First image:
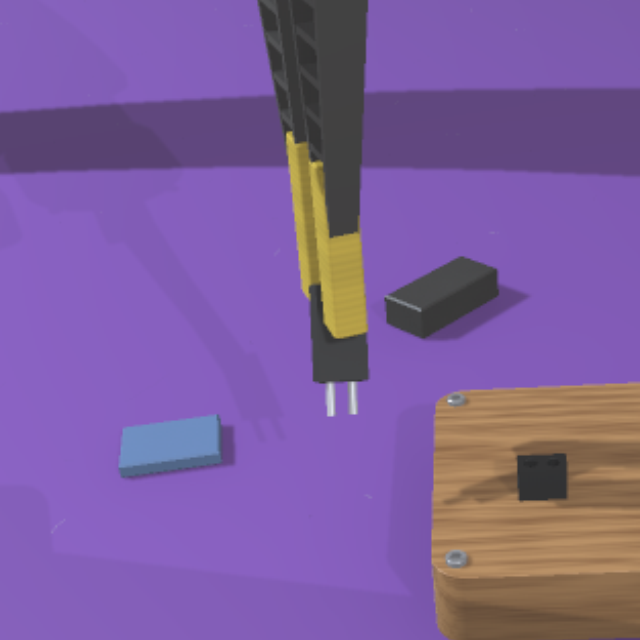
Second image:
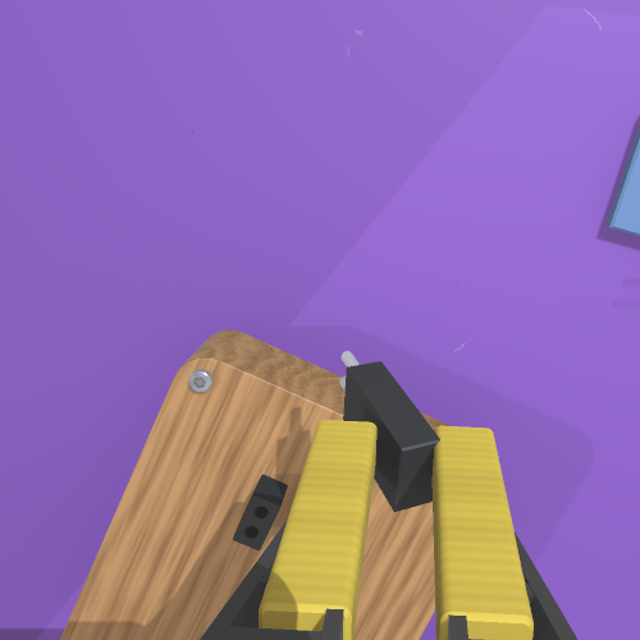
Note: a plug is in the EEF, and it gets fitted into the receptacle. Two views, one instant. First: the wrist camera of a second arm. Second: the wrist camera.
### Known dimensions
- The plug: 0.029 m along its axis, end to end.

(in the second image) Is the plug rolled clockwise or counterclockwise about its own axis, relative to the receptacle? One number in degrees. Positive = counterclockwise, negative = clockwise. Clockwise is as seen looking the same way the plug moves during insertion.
23
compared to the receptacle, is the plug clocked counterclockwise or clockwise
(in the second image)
counterclockwise
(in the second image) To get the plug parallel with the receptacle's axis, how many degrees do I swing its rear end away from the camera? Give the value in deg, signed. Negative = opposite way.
-4
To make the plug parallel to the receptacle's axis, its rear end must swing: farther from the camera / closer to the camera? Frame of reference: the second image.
closer
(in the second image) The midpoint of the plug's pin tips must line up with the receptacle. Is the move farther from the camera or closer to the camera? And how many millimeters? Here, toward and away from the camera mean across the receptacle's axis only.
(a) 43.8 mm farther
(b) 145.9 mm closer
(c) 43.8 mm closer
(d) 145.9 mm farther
a
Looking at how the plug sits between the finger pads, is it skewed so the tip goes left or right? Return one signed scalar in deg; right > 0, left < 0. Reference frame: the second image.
-27
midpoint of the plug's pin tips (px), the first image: [342, 414]
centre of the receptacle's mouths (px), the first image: [542, 462]
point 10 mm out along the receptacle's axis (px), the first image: [541, 425]
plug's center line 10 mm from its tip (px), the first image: [340, 369]
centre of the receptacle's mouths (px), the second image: [256, 523]
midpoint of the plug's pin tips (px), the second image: [345, 368]
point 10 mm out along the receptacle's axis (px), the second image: [244, 553]
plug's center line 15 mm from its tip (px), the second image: [379, 418]
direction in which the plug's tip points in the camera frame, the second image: [-0.43, -0.38, 0.82]
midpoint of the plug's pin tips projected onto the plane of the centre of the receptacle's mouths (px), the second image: [352, 341]
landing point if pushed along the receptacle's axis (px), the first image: [349, 466]
